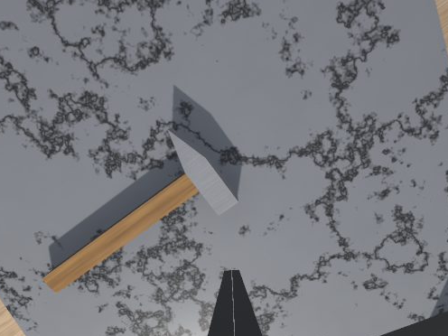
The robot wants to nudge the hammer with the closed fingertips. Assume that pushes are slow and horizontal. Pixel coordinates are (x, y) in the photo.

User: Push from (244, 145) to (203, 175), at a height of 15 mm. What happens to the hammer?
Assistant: It slides along with almost no turn.
